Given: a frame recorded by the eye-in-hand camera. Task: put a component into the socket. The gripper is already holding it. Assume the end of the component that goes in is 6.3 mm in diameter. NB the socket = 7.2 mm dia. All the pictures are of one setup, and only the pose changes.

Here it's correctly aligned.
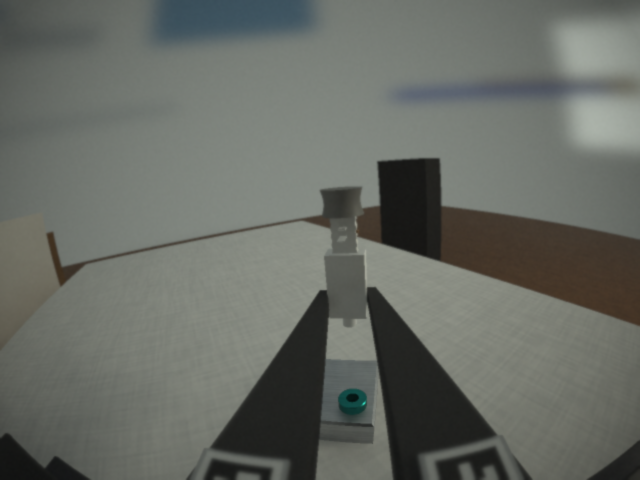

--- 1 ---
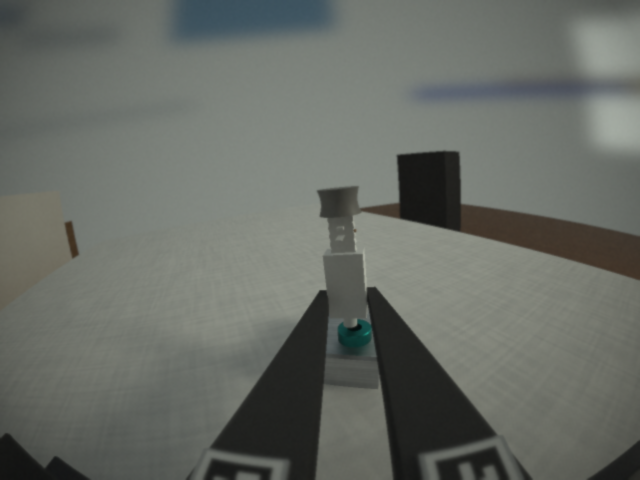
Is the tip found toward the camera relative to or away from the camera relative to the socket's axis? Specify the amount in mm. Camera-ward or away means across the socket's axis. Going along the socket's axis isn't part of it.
toward, 0.9 mm
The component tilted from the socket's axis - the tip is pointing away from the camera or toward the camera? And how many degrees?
toward, 1°
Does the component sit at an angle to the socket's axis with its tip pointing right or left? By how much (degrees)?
right, 2°
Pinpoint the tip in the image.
(350, 324)

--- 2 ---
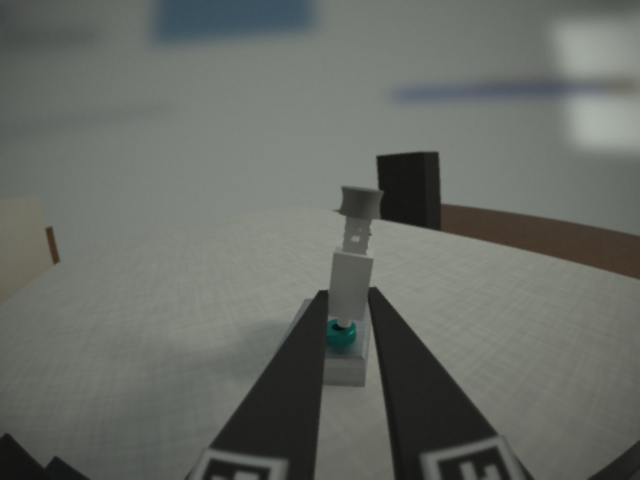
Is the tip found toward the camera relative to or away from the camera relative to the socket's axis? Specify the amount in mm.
toward, 2.3 mm
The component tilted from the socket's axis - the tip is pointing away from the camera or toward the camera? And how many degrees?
away, 1°
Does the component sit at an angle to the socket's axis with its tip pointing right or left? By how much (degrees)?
left, 10°
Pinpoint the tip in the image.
(344, 323)

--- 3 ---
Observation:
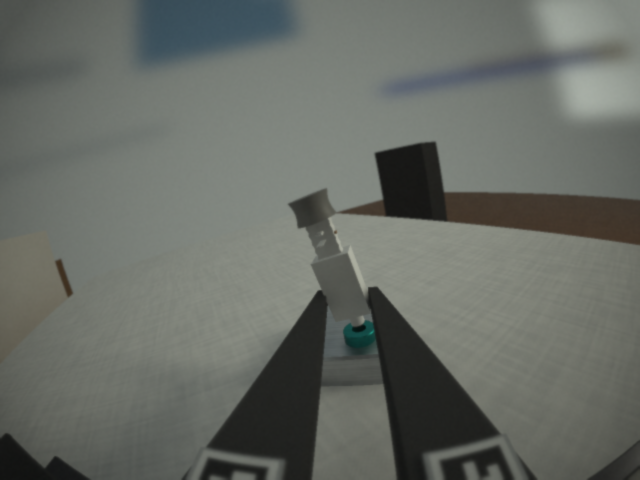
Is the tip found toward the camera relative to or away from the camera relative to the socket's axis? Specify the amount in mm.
toward, 5.6 mm
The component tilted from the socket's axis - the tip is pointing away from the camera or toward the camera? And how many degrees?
toward, 1°
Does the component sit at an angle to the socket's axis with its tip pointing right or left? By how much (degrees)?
right, 10°
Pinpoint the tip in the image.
(358, 322)
